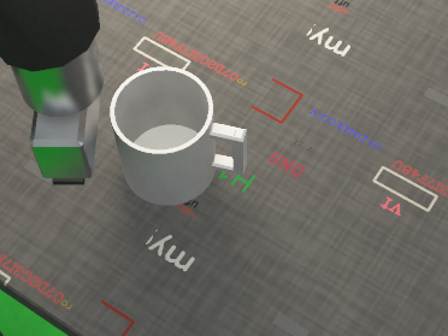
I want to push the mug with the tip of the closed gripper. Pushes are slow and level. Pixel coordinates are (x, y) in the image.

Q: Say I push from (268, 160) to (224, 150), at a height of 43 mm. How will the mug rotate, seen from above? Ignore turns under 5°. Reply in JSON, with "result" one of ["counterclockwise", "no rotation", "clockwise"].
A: {"result": "no rotation"}
